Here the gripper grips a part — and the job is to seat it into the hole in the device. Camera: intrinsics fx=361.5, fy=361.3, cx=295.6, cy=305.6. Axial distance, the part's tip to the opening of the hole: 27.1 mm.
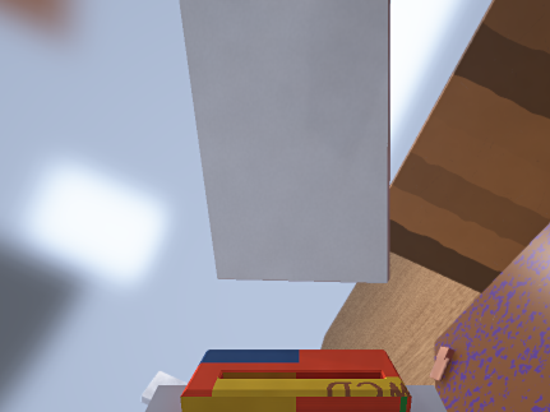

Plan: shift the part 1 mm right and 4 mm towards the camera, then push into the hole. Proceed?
No. That move goes the wrong way. Tilt the part's tail end 4 degrees right, pivoting on its tip. Turn it 23 degrees counterclockwise, as seen from its tail end. Move the part 1 mm right and 4 mm away from the camera. Then guide it straight in.
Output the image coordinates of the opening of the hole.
(301, 374)
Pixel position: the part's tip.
(296, 279)
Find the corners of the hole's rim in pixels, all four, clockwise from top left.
(222, 370), (380, 370), (384, 377), (219, 377)
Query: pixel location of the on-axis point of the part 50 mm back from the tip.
(278, 30)
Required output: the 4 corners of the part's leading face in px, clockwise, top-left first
(217, 279), (224, 276), (389, 280), (387, 283)
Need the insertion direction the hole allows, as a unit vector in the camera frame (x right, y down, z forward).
[0.00, 0.96, 0.29]
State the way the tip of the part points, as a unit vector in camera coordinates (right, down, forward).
[0.07, 0.95, 0.29]
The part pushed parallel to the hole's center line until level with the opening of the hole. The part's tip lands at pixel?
(296, 382)
